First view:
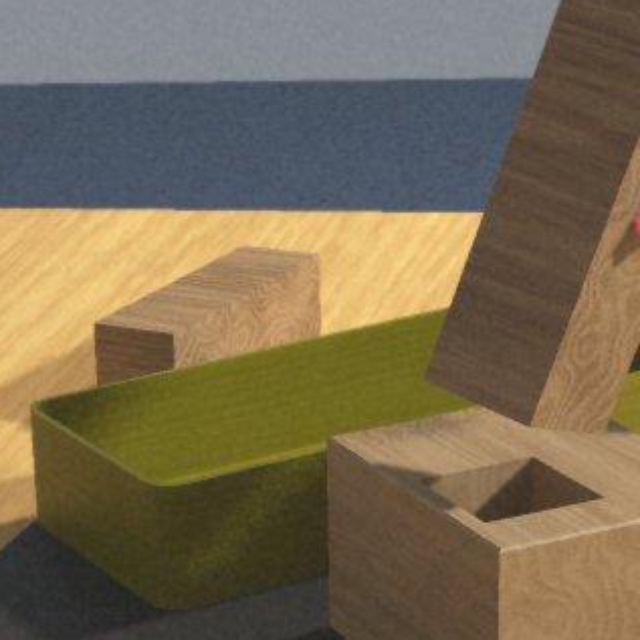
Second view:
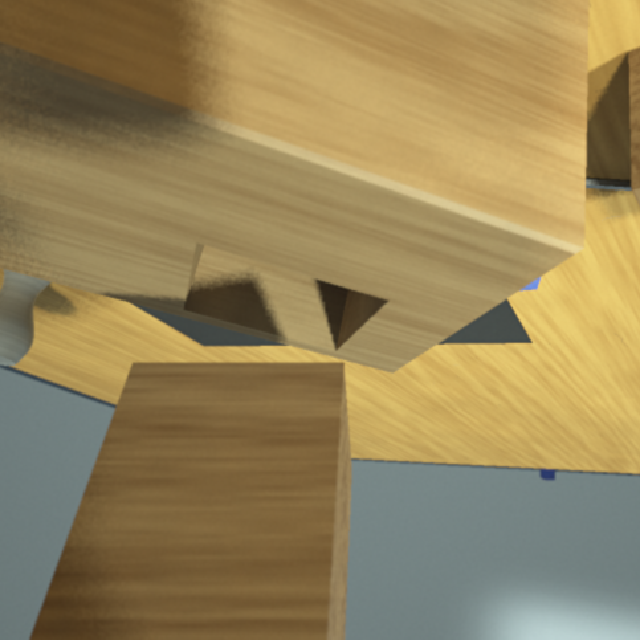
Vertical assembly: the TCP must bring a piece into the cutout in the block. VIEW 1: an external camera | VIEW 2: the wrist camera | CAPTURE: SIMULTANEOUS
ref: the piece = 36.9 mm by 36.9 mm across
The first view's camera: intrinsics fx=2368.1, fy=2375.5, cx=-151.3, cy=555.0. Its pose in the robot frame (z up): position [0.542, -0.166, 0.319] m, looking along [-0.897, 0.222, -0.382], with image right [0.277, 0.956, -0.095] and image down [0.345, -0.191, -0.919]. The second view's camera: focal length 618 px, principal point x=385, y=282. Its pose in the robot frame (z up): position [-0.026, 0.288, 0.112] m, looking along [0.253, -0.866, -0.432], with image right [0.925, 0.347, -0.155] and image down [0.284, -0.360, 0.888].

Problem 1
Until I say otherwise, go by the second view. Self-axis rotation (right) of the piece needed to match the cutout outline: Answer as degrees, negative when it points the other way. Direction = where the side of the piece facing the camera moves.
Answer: 22
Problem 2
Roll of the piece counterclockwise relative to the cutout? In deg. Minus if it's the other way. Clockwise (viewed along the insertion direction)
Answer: 22
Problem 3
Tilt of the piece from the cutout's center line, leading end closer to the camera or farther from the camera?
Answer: farther
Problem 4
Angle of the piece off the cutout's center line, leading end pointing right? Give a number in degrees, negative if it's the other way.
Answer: -3
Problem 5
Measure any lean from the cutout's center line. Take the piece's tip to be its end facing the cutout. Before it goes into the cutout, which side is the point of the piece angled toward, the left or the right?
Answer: It's angled toward the left.
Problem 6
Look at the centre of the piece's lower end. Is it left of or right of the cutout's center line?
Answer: right
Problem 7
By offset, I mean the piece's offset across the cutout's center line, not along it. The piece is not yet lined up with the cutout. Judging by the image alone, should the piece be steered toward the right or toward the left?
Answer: Toward the left
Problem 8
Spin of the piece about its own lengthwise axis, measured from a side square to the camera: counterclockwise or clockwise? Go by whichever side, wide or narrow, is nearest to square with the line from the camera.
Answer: counterclockwise
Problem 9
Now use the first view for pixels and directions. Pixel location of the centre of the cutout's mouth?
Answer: x=509, y=488
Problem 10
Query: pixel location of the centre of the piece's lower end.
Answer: x=513, y=407
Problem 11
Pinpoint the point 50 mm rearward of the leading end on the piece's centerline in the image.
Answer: x=578, y=234
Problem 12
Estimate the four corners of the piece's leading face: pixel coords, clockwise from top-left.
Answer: x=422, y=380, x=498, y=388, x=603, y=434, x=529, y=427
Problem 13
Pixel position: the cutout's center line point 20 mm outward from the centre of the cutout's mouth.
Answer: x=510, y=422
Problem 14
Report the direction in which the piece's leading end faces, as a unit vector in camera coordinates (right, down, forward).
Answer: [-0.27, 0.92, 0.29]
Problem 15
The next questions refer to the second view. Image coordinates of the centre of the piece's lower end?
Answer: x=253, y=421
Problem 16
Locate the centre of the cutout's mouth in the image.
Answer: x=277, y=305
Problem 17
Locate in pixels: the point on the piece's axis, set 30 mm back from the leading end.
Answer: x=225, y=582
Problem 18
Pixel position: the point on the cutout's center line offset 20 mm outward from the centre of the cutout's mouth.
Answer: x=254, y=397
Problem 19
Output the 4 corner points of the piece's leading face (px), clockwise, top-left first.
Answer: x=132, y=362, x=344, y=362, x=352, y=470, x=181, y=470
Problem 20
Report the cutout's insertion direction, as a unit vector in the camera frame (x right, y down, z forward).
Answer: [0.16, -0.89, 0.43]
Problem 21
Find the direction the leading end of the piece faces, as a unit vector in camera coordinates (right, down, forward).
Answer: [0.00, -0.69, 0.72]
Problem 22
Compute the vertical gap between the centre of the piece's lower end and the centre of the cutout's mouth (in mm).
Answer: 24.7 mm
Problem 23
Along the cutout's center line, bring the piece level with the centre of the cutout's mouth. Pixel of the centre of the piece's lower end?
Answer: x=282, y=307
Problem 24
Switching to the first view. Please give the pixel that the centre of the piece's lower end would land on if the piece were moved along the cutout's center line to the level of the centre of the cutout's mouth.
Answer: x=512, y=490
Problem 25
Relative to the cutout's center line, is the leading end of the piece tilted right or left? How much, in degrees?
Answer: left, 19°
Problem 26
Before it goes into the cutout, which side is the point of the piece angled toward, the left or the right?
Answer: It's angled toward the left.
